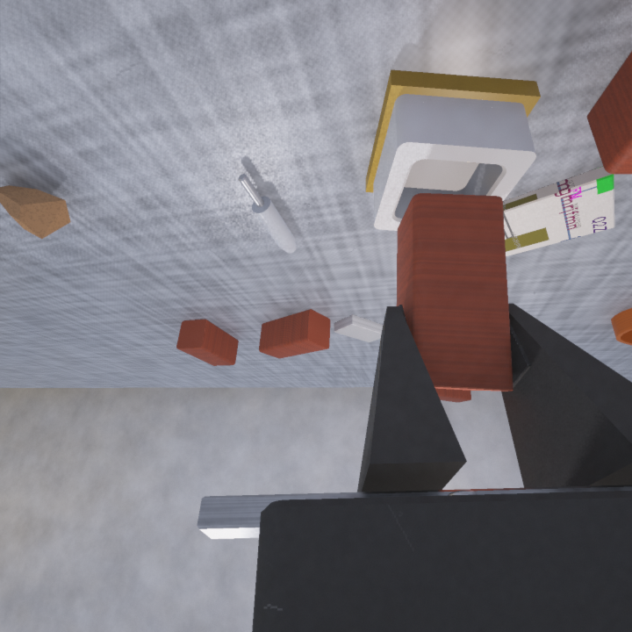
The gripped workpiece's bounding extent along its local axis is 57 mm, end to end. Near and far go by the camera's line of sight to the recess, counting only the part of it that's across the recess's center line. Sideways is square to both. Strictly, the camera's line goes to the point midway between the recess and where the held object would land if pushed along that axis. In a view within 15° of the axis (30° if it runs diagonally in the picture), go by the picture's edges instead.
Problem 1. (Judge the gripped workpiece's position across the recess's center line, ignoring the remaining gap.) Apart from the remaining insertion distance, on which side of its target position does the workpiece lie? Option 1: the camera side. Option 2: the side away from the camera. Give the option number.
2

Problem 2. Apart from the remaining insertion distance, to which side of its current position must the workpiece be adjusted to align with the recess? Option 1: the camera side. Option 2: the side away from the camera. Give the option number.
1

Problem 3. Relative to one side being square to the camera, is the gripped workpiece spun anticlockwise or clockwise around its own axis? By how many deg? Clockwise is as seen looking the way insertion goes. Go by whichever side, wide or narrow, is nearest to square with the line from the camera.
19 deg clockwise

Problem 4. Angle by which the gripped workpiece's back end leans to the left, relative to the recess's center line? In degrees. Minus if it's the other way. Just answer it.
4

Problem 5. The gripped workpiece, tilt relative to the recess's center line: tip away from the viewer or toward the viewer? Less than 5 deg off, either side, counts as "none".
toward

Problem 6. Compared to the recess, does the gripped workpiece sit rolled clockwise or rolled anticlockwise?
anticlockwise
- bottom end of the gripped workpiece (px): (444, 215)
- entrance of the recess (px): (443, 196)
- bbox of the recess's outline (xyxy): [392, 160, 507, 225]
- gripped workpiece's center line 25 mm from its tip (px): (446, 286)
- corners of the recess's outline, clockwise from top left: (414, 160), (507, 167), (467, 225), (392, 219)
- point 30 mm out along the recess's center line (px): (451, 272)
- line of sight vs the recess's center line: 50 deg
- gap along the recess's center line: 7.3 mm
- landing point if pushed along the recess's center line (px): (442, 198)
